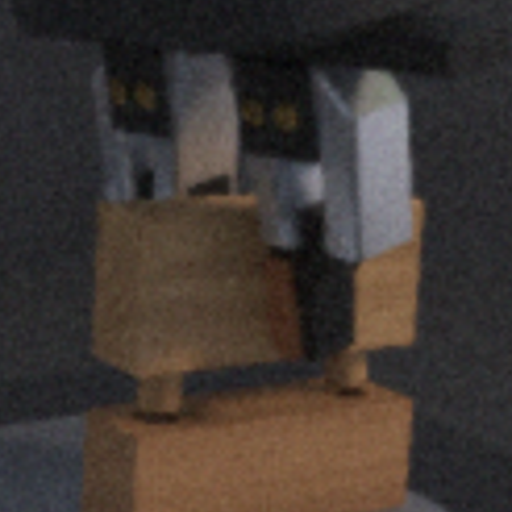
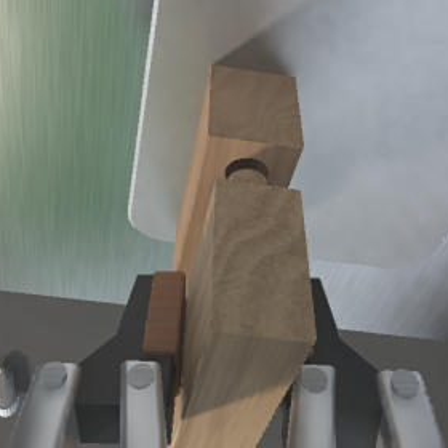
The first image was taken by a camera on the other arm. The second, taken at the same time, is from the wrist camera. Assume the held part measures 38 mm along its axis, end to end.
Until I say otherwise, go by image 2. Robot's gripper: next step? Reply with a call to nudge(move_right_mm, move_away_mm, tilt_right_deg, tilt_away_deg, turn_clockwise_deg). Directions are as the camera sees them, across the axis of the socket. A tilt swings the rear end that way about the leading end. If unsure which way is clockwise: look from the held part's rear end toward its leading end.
nudge(-0.1, -0.5, 0, 0, 0)

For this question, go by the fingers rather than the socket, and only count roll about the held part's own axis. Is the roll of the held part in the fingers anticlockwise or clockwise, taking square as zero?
Clockwise

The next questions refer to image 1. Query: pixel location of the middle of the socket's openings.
x=253, y=403

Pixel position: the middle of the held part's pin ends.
x=255, y=395

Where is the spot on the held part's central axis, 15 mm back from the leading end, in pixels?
x=259, y=319

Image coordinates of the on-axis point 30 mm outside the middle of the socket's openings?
x=261, y=249

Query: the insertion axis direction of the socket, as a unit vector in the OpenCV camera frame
[-0.04, 0.99, 0.15]

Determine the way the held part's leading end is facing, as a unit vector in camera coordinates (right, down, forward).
[-0.04, 0.99, 0.15]

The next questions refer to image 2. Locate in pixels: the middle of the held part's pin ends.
x=228, y=240

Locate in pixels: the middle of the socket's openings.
x=227, y=234

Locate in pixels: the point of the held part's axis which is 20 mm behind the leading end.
x=226, y=325

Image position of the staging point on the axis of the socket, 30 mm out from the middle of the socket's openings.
x=226, y=367

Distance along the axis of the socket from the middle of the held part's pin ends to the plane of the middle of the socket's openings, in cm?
0.15 cm

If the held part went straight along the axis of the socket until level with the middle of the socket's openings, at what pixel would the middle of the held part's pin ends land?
x=228, y=235

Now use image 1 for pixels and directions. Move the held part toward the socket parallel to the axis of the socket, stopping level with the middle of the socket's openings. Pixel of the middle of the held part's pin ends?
x=255, y=403
